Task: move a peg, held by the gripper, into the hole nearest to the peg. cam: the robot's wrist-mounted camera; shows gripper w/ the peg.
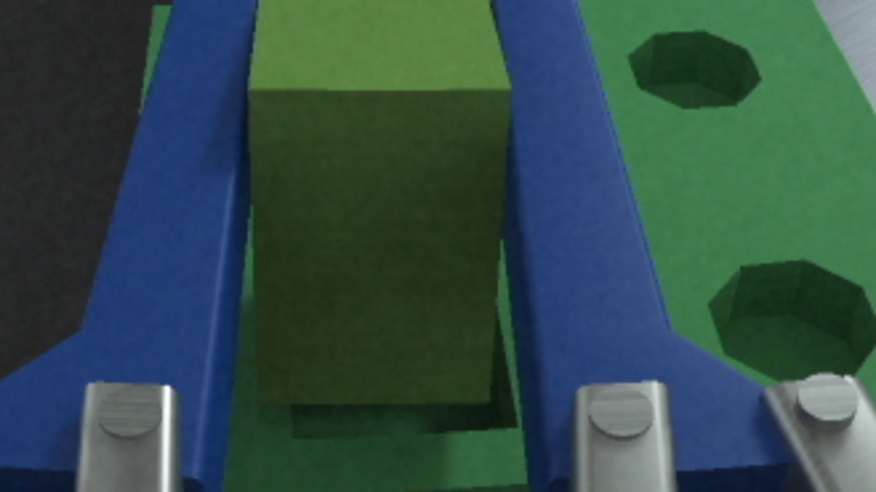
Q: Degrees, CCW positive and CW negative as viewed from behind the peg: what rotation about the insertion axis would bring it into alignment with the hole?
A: 2°
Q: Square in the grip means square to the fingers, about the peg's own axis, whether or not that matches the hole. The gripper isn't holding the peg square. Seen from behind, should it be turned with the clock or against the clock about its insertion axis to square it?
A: It should be turned with the clock.
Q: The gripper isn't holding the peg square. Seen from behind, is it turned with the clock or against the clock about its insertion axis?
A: It's turned against the clock.
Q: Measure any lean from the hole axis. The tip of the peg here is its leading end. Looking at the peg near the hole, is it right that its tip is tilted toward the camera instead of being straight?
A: Yes
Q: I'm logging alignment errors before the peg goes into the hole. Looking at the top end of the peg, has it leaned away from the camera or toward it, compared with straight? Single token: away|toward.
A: away
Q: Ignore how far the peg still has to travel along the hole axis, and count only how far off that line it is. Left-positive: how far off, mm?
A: 2.9 mm
